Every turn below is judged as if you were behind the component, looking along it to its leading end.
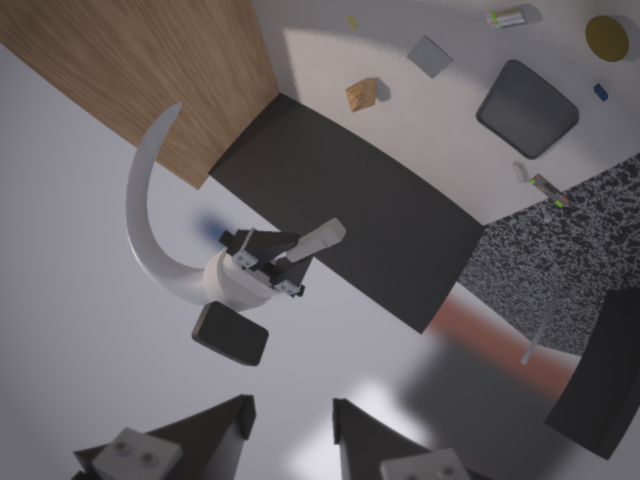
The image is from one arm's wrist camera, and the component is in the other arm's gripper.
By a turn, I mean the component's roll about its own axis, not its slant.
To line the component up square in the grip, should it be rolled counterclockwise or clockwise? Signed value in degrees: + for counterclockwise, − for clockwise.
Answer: -13
